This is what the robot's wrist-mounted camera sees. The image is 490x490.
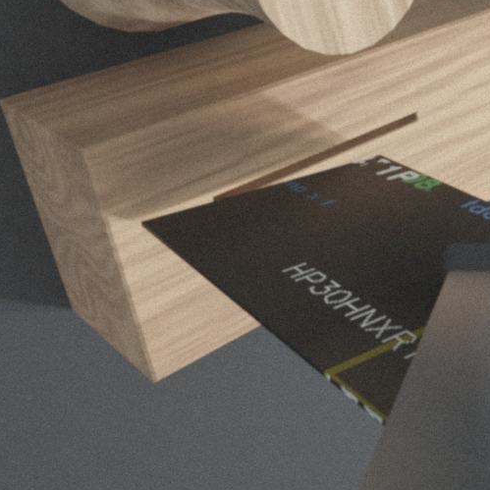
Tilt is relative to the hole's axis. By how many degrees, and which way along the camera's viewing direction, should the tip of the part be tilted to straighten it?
5° toward the camera

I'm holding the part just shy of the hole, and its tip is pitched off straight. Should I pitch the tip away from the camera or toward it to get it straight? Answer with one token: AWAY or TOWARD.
TOWARD

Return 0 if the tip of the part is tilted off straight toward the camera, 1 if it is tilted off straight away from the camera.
1

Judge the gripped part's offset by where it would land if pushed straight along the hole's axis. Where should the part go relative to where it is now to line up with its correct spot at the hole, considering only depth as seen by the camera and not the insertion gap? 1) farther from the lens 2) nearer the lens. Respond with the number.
1

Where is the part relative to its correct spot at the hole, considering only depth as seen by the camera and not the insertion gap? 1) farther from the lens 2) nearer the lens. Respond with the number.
2

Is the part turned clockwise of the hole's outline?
Yes.

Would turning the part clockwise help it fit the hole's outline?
No.

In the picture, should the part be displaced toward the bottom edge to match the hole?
No

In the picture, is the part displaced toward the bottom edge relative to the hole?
Yes

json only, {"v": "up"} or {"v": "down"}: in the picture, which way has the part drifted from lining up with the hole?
{"v": "down"}
